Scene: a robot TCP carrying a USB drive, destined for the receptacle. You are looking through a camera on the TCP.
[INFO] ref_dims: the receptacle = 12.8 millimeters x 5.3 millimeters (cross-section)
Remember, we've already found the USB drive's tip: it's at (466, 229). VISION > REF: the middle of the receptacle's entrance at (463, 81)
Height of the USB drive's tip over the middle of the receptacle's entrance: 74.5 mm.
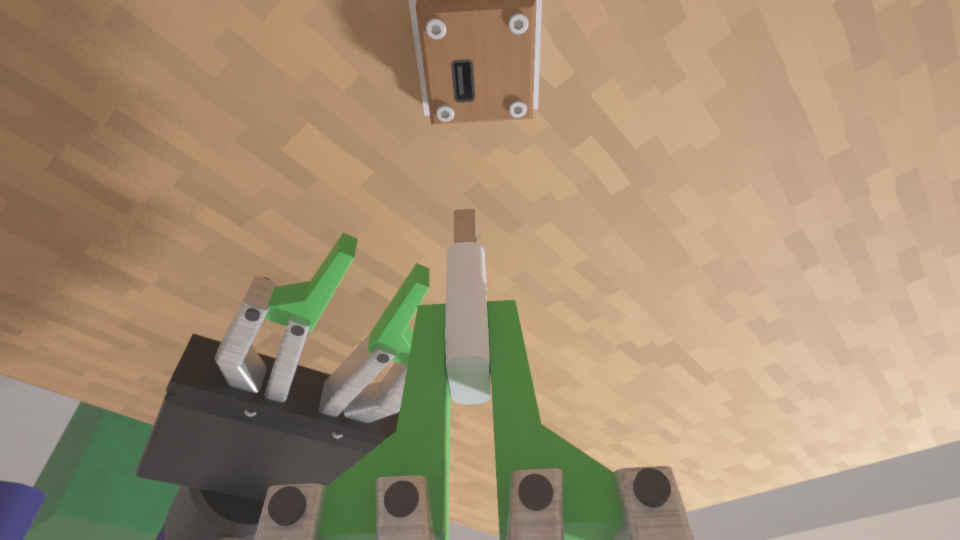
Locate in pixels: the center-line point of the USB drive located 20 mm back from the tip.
(467, 299)
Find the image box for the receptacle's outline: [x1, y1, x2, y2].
[453, 61, 472, 100]
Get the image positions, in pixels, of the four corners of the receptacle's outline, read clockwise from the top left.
(453, 62), (470, 61), (472, 99), (456, 100)
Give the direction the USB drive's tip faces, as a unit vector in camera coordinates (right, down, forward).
[-0.03, -0.73, 0.69]
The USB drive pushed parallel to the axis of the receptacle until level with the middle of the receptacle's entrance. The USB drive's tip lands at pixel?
(463, 72)
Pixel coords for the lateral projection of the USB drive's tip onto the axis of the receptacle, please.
(466, 239)
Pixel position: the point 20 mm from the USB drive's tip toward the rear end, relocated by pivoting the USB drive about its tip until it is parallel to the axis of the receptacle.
(467, 299)
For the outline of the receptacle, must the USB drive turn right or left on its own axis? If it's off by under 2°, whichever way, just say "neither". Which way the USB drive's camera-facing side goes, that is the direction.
neither
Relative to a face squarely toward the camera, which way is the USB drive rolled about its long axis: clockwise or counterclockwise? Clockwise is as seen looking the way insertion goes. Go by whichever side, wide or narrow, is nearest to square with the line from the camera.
counterclockwise
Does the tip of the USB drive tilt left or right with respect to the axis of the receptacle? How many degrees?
0°
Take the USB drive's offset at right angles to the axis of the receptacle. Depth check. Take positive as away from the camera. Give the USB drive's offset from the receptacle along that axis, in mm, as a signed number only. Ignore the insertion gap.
-3.2
